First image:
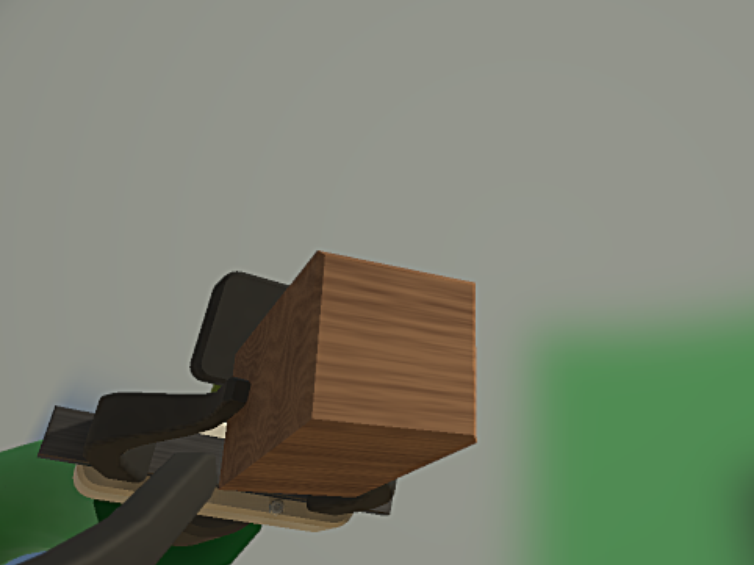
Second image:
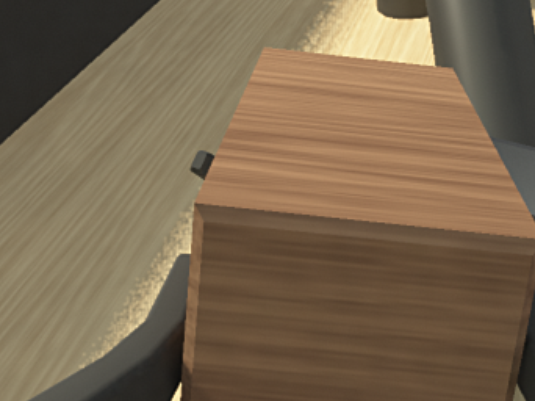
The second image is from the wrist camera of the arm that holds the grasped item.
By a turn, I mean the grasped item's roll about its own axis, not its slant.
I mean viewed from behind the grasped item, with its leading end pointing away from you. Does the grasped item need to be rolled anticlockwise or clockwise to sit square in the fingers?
anticlockwise

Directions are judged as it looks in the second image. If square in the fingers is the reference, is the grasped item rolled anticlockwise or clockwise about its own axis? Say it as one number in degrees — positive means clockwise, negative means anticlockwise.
7
